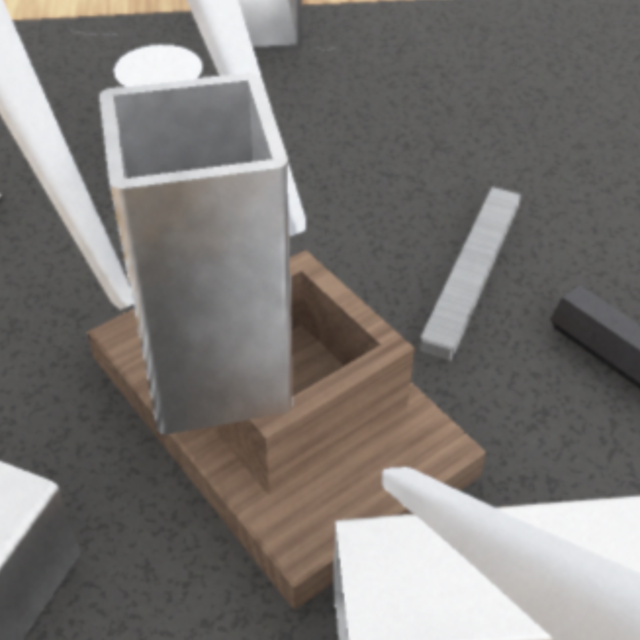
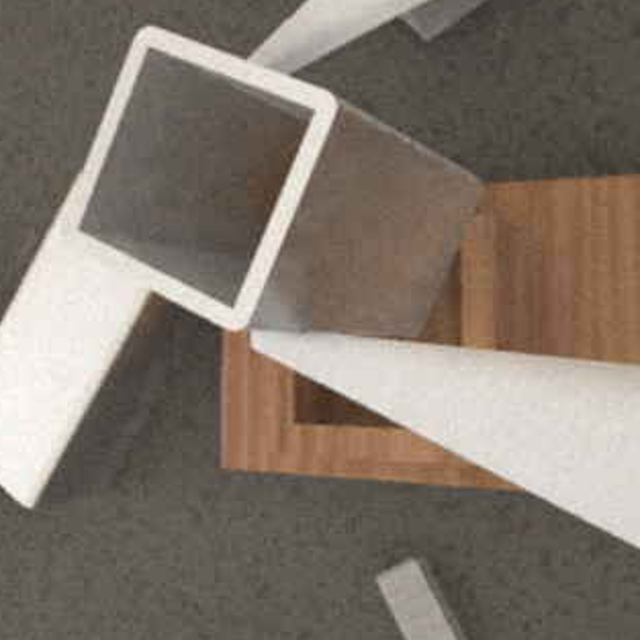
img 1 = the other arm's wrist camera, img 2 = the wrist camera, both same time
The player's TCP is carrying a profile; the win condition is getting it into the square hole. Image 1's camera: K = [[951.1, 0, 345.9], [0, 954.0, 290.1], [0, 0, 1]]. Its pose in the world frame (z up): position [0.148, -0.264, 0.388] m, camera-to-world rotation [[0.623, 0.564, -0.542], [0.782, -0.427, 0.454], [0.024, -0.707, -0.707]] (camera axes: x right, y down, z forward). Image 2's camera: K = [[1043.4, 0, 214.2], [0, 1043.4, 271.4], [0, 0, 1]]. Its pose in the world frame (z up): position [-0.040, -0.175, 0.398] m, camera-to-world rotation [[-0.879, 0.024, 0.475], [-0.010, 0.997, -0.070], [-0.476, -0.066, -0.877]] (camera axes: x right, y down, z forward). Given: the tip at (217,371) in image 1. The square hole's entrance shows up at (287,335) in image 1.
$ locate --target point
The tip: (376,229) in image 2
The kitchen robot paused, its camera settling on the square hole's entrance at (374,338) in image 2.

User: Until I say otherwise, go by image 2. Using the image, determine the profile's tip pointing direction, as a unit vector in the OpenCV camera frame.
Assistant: [0.48, 0.07, 0.88]
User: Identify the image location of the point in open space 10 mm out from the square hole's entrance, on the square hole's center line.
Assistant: (354,338)
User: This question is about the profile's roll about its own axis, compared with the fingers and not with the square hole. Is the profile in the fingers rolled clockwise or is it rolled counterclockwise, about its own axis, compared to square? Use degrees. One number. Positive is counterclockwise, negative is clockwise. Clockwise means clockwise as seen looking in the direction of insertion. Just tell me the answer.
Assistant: -24.6
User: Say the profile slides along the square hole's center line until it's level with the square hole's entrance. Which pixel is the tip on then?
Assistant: (377,229)
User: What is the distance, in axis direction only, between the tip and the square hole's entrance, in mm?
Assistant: 0.1 mm
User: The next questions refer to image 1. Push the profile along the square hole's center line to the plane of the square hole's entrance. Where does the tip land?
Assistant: (217,372)
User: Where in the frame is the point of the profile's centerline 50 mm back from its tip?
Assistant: (198,201)
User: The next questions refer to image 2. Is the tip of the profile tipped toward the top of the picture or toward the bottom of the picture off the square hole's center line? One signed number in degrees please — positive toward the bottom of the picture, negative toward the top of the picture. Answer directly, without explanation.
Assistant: 0.0
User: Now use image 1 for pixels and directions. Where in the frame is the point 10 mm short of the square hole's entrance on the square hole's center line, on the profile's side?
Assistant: (286,305)
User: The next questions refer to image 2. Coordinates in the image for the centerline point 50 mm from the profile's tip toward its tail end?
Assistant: (252,192)
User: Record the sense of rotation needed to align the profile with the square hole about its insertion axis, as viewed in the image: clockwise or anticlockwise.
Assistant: anticlockwise
